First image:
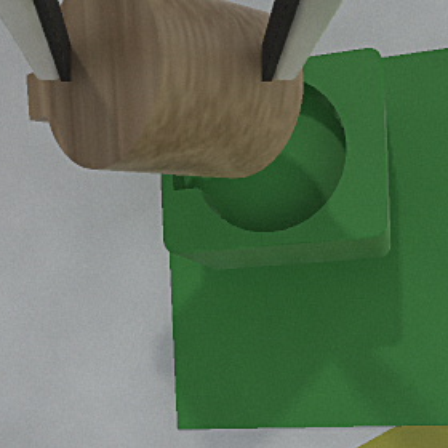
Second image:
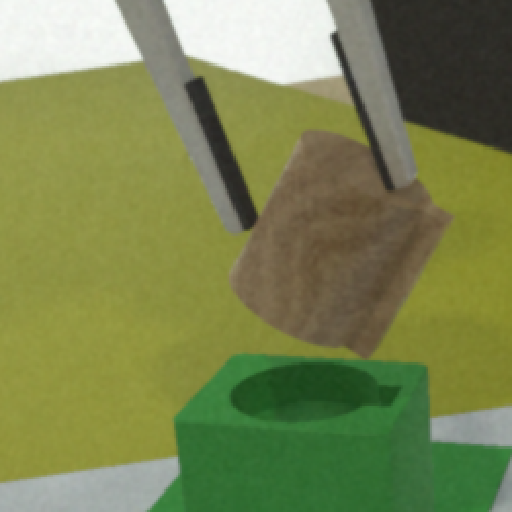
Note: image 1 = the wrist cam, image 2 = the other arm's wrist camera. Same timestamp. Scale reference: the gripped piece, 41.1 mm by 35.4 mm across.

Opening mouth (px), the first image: [267, 154]
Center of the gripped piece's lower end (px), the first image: [239, 96]
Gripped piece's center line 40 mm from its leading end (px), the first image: [96, 72]
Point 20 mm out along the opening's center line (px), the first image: [253, 135]
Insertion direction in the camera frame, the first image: [0.29, -0.05, 0.96]
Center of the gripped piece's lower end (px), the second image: [293, 304]
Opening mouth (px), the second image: [304, 390]
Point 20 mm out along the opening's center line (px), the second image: [298, 319]
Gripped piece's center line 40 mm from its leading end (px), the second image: [367, 169]
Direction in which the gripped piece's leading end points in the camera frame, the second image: [-0.45, 0.80, 0.39]
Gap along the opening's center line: 26.7 mm
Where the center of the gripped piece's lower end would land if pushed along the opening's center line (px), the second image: [301, 402]
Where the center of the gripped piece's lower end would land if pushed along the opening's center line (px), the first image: [259, 126]

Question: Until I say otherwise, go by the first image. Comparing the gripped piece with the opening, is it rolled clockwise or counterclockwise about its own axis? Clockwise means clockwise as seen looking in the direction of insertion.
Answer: Clockwise

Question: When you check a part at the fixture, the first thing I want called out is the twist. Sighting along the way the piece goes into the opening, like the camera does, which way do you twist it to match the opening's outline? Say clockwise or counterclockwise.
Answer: counterclockwise

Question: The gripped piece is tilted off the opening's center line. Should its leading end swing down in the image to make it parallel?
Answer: Yes

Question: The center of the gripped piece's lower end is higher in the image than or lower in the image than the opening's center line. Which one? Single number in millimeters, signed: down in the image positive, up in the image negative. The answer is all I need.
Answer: -7.1

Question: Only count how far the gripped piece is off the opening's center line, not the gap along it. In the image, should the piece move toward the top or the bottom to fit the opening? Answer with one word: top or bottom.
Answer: bottom

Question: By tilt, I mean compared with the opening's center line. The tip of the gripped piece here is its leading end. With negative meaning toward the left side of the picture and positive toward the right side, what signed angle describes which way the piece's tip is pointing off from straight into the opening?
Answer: +31°

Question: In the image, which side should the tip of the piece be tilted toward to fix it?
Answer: Left

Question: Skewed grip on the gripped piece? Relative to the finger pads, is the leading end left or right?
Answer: Right
